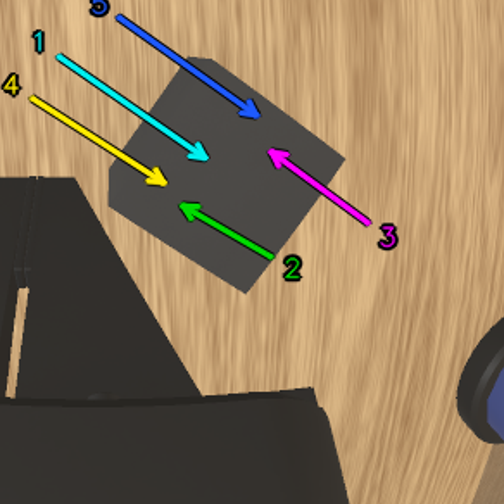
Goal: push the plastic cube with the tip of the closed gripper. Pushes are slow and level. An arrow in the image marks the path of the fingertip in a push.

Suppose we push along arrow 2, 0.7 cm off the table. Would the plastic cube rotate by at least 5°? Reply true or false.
true

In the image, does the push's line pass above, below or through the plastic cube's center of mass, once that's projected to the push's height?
Below it

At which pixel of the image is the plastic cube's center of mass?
(215, 165)

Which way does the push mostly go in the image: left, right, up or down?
left

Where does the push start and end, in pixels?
From (271, 256) to (182, 205)
